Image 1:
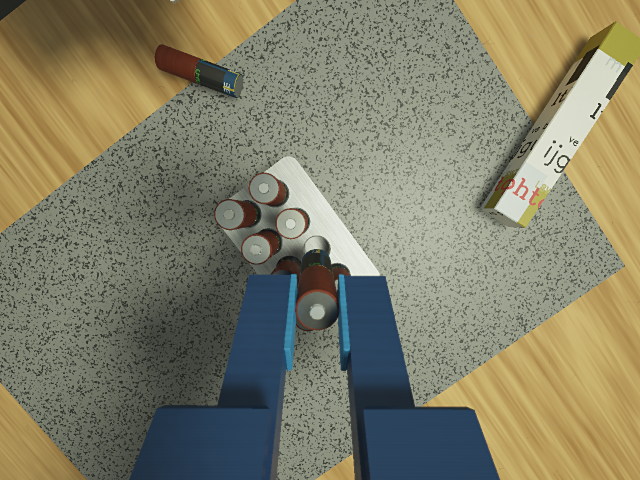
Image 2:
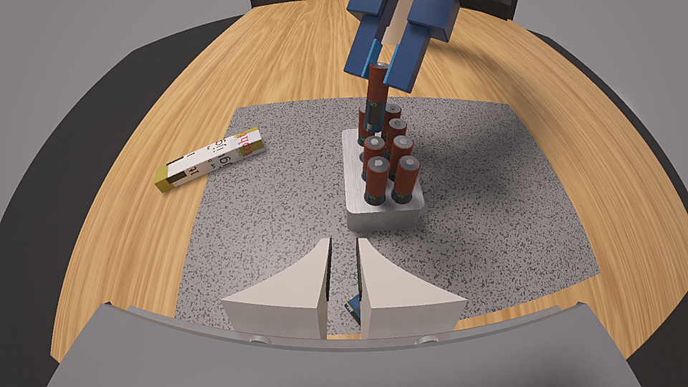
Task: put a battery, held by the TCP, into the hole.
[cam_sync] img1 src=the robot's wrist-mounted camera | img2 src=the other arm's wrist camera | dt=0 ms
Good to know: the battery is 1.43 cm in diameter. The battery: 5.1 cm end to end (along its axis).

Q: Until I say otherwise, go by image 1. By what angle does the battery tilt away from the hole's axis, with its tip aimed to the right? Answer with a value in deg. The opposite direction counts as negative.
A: -1

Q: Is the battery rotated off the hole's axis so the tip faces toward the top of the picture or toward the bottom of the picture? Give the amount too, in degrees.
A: up, 8 deg

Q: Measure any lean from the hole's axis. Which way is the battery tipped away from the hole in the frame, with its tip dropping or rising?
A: rising

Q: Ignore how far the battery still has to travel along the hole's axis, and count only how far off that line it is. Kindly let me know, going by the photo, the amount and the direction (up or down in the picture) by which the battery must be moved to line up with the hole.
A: Up, 3.1 mm

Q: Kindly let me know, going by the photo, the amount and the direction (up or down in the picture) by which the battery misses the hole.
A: Down, 3.1 mm

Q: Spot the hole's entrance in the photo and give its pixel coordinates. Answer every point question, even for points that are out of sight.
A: (316, 249)

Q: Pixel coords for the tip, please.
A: (316, 262)

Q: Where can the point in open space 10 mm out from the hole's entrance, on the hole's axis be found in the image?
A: (316, 251)

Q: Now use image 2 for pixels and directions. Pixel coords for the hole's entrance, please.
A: (368, 157)

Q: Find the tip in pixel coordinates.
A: (372, 128)

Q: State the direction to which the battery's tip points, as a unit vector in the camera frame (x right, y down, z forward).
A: [-0.05, 0.68, 0.73]

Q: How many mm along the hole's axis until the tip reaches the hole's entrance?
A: 28.8 mm

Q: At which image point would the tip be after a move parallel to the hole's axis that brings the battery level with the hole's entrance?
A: (370, 155)

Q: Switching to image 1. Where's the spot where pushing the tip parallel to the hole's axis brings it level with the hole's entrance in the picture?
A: (316, 254)

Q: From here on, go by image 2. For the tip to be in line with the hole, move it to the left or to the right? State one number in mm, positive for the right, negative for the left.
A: -1.6

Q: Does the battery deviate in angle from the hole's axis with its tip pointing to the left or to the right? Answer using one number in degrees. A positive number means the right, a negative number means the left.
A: -3

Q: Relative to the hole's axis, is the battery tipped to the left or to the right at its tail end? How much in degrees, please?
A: right, 3 deg
